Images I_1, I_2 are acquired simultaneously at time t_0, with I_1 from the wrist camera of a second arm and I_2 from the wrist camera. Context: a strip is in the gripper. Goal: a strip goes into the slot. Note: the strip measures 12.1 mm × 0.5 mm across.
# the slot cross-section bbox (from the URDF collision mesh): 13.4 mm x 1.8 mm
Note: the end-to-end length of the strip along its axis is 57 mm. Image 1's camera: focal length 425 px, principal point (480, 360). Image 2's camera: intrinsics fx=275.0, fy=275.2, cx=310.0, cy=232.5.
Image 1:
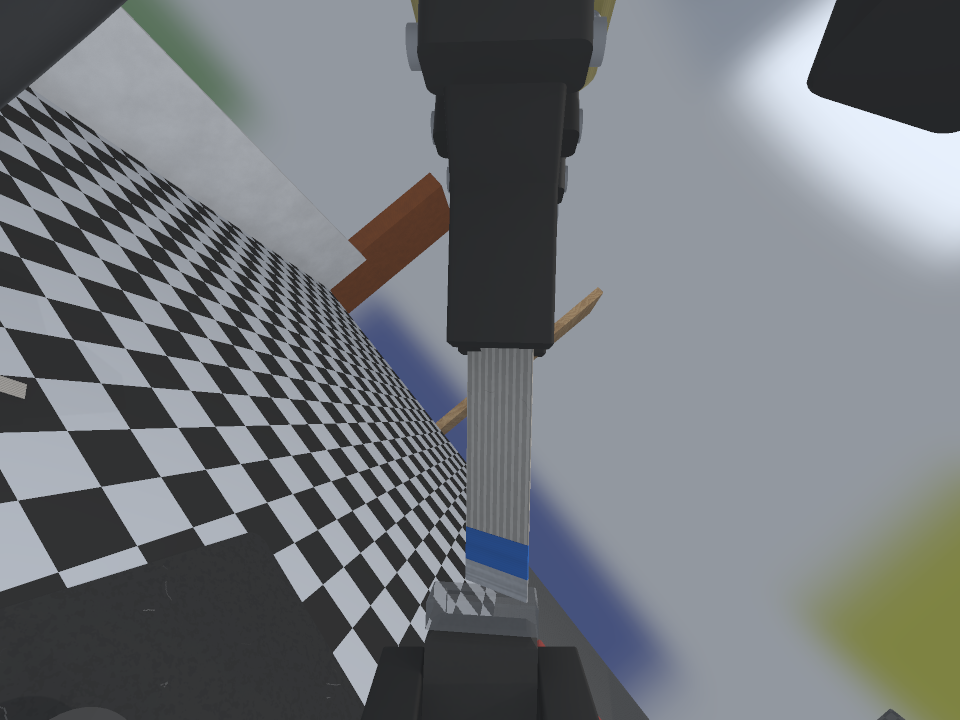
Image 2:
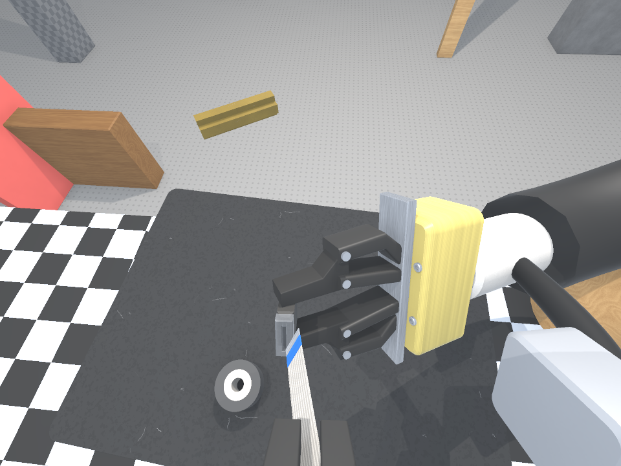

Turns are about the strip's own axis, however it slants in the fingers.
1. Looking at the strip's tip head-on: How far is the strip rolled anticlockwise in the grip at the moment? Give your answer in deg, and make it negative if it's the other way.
+27

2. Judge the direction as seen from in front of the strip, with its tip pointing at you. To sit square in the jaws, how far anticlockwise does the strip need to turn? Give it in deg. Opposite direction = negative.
-27

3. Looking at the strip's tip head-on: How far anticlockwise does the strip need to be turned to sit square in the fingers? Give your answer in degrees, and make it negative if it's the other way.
-27
